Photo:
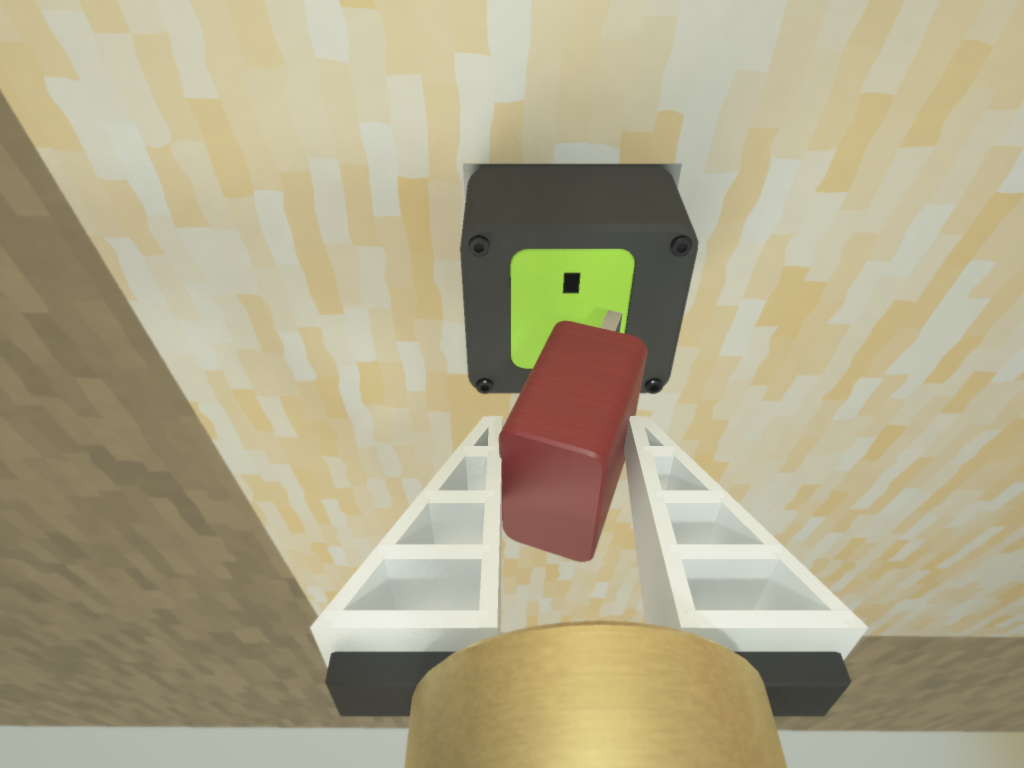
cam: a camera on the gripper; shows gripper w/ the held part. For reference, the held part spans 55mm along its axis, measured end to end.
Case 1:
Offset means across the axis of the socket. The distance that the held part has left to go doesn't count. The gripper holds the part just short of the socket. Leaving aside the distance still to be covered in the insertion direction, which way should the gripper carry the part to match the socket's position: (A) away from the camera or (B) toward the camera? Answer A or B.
B

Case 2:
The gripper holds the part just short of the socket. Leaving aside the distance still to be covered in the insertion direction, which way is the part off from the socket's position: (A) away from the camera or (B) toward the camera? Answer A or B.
A

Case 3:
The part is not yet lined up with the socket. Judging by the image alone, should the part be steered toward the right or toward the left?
Toward the left

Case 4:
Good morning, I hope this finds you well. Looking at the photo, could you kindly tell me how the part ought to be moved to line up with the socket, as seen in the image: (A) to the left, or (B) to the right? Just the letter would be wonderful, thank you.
A

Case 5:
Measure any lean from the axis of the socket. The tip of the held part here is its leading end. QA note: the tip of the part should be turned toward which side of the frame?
Left
